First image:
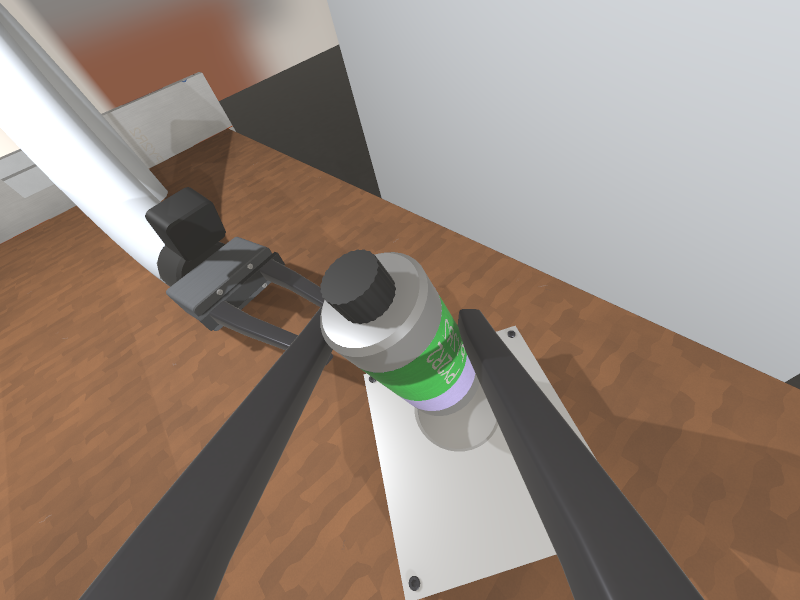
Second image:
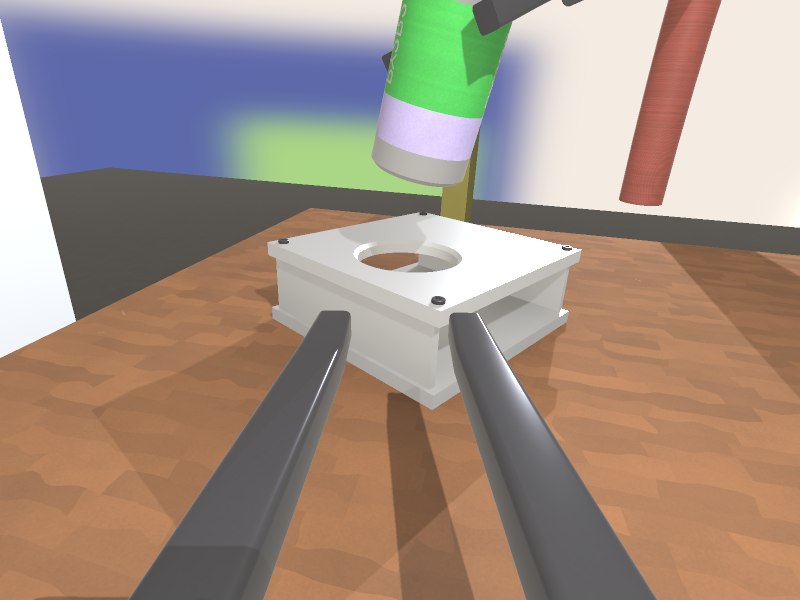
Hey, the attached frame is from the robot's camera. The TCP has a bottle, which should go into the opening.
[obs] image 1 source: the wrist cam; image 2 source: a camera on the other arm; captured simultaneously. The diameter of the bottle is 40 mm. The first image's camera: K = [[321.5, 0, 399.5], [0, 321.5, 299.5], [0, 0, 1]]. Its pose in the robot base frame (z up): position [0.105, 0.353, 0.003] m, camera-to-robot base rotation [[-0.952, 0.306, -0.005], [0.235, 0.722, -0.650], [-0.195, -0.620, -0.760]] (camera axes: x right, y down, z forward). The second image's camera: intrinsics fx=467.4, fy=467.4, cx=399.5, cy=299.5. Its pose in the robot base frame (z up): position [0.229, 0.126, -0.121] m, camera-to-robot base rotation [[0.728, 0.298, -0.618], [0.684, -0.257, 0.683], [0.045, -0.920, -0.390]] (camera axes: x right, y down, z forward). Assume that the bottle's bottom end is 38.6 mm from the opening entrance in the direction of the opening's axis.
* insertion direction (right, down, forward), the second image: [-0.04, 0.92, 0.39]
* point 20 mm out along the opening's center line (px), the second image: (410, 211)
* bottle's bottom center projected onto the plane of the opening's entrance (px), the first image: (447, 404)
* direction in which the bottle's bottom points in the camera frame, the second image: [-0.23, 0.83, 0.51]
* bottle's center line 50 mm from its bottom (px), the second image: (450, 38)
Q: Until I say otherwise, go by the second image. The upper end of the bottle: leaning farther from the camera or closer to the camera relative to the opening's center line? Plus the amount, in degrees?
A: closer, 8 degrees
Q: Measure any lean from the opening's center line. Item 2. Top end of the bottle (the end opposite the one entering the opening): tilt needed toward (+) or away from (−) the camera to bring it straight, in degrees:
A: -8°
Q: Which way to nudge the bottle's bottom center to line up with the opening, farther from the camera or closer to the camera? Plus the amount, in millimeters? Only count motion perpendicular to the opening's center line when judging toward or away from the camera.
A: farther, 5 mm
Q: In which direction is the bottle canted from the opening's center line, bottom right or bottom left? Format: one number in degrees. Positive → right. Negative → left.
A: -11
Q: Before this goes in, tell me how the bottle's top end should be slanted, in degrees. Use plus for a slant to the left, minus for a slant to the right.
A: +11°
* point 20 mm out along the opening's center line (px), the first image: (453, 392)
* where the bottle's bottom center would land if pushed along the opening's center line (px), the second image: (411, 257)
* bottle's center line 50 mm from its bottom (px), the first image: (400, 332)
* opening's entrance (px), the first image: (456, 405)
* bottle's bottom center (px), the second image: (416, 170)
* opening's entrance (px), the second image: (407, 254)
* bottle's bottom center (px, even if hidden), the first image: (441, 376)
